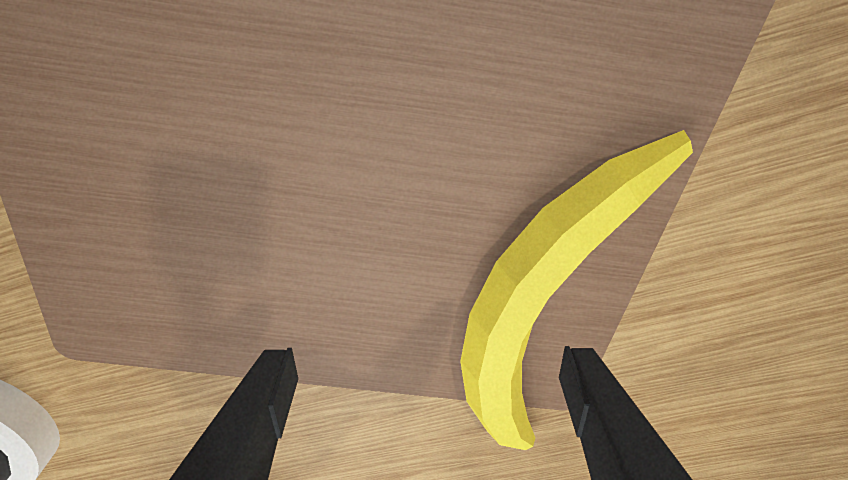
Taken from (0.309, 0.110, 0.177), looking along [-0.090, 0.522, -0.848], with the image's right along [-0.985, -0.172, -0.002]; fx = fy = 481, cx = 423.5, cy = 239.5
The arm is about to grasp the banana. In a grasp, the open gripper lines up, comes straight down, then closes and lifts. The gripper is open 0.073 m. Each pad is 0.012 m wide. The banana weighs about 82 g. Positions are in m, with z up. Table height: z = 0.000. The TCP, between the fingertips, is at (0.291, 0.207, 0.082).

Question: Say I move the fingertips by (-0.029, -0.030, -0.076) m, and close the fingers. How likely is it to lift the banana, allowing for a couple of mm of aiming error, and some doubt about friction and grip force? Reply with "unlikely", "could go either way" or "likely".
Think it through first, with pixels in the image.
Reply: Open fingertips: (419, 168) and (611, 166)
Their height above the table: 0.007 m
Way in: a finger hits the banana at (622, 196).
Answer: unlikely

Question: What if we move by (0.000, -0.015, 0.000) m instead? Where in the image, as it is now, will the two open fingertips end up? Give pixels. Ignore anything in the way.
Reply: (297, 323) and (579, 321)

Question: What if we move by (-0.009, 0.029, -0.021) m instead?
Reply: (333, 380) and (545, 379)

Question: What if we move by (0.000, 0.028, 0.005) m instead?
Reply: (288, 443) and (534, 442)

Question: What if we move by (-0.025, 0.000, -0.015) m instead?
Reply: (389, 336) and (628, 335)
